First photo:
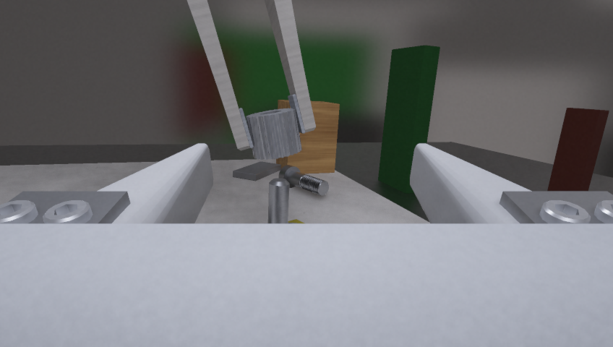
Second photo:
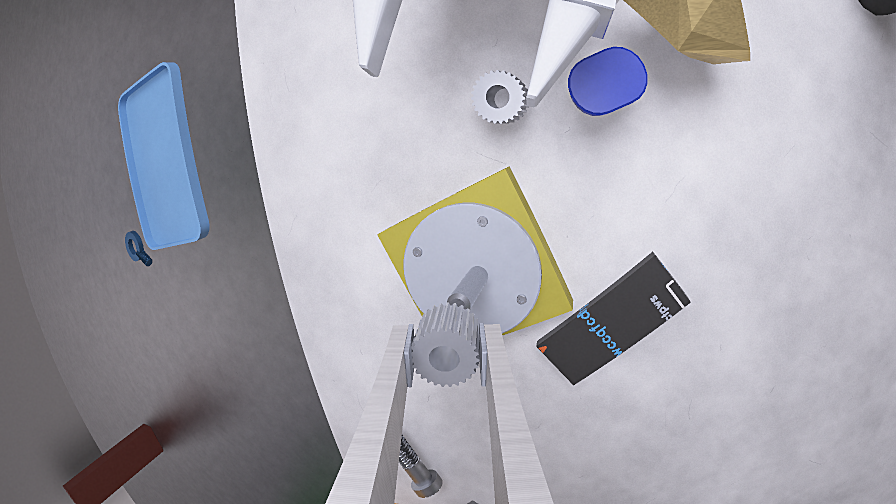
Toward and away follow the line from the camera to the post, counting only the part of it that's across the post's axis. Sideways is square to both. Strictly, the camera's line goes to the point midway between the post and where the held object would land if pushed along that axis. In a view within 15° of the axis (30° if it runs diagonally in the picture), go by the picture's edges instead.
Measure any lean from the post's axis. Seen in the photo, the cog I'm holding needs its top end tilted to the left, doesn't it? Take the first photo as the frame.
No
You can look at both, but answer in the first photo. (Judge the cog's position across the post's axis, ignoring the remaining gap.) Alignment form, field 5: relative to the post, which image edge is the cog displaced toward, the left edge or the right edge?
Left edge
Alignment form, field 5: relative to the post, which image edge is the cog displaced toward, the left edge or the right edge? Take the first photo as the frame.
Left edge
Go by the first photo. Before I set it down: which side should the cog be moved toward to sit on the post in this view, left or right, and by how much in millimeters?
Right, 1 millimeter
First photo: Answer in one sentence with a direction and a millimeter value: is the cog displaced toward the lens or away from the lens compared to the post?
It is displaced 5 mm away from the lens.
